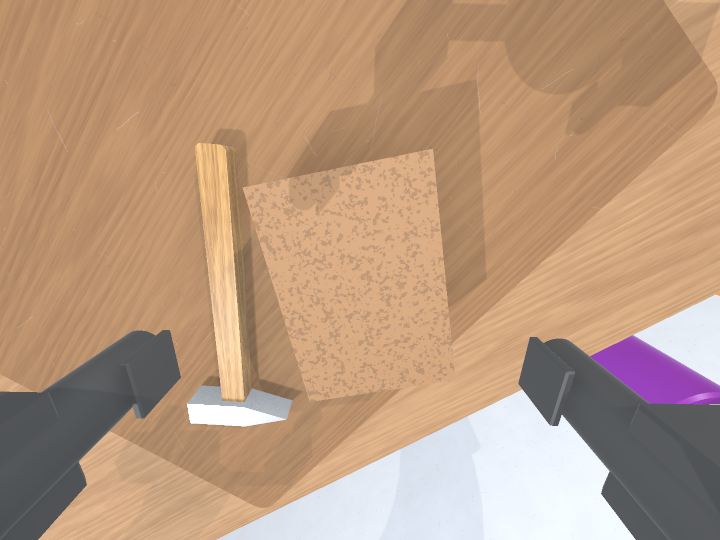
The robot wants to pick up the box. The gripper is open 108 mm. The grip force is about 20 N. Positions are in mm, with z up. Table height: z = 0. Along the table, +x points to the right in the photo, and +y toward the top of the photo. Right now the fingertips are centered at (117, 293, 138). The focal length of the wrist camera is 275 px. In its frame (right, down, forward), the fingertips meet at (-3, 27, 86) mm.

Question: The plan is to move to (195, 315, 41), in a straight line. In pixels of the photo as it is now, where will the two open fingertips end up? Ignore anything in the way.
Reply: (395, 229) and (570, 232)

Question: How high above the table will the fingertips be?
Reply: 41 mm

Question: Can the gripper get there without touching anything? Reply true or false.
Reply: false

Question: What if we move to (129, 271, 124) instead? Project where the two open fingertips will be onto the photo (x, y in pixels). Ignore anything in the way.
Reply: (243, 382) and (525, 387)

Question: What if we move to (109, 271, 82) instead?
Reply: (238, 325) and (442, 328)

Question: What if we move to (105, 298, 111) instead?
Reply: (189, 302) and (459, 307)

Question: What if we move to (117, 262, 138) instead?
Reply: (195, 430) and (505, 435)

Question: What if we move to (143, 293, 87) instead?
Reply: (298, 290) and (519, 294)

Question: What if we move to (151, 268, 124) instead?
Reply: (302, 388) and (581, 394)

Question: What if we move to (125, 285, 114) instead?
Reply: (238, 334) and (506, 339)

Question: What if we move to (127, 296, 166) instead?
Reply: (139, 425) and (650, 434)
